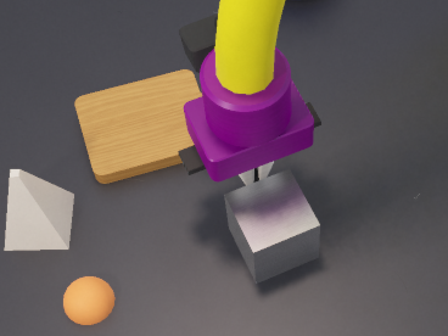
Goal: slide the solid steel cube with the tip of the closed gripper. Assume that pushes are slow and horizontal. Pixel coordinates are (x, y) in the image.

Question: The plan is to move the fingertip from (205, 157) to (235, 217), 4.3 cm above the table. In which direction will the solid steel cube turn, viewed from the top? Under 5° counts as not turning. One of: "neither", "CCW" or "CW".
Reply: CCW
